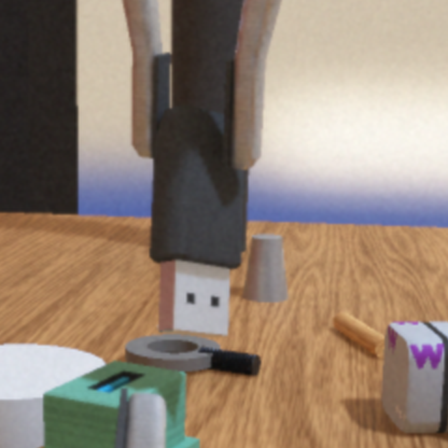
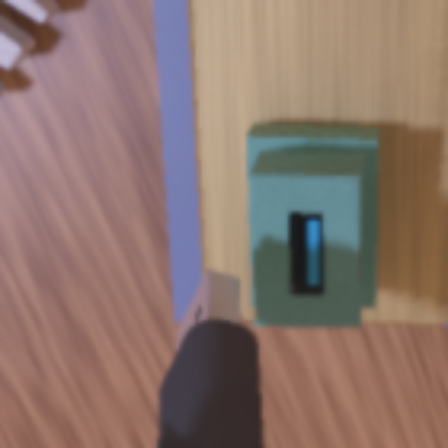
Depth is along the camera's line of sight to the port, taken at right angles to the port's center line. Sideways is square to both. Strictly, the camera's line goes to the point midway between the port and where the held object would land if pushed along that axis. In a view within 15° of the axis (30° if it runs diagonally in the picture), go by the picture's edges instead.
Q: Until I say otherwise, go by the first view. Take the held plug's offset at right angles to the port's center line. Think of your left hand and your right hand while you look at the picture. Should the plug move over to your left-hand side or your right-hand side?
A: It should move over to the left-hand side.

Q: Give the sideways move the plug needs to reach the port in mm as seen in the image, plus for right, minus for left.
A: -13 mm

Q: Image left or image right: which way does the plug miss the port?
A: Image right

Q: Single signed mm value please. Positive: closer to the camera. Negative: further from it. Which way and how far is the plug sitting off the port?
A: 2

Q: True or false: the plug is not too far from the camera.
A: True

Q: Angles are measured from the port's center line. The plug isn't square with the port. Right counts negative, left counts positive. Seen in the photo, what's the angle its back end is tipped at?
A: -2°

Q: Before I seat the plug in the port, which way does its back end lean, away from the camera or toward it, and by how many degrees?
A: Away from the camera, by 20 degrees.
